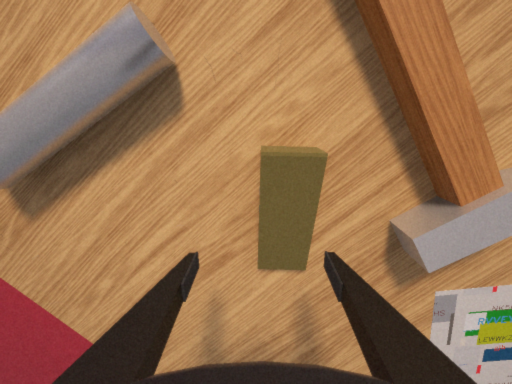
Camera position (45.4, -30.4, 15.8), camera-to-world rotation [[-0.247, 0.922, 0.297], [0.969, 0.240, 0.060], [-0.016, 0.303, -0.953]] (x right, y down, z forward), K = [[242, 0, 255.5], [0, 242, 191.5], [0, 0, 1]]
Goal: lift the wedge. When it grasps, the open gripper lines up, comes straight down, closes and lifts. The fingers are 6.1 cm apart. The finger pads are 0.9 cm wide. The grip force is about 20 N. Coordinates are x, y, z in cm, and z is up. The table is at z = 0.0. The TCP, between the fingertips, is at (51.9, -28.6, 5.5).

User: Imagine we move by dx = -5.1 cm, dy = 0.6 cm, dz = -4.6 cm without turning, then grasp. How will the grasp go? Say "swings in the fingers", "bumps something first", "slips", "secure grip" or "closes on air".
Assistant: secure grip
